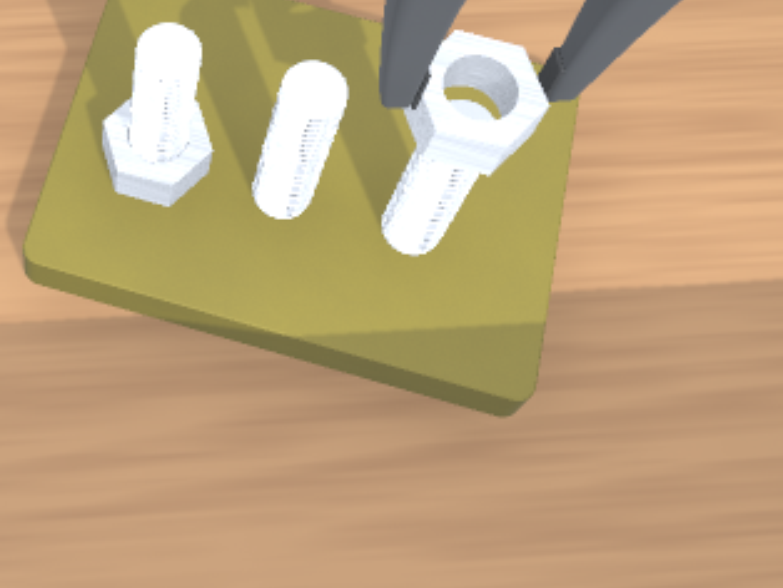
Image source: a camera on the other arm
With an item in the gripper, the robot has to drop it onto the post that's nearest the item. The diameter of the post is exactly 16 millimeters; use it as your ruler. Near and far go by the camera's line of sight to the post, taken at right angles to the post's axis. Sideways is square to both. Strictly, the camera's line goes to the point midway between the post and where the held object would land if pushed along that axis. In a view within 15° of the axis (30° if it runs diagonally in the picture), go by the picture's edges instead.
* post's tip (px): (464, 127)
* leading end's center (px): (464, 117)
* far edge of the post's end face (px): (477, 104)
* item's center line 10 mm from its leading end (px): (476, 95)
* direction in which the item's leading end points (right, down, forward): [-0.02, 0.48, 0.87]
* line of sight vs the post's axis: 31°
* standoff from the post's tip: 9.8 mm
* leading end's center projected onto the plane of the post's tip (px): (454, 137)

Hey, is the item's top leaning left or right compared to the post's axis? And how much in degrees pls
0°

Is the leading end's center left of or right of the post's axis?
left

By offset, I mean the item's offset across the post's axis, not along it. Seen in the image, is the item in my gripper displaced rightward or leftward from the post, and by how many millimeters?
Leftward, 1.1 mm

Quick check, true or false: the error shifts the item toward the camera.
True

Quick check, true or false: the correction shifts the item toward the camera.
False
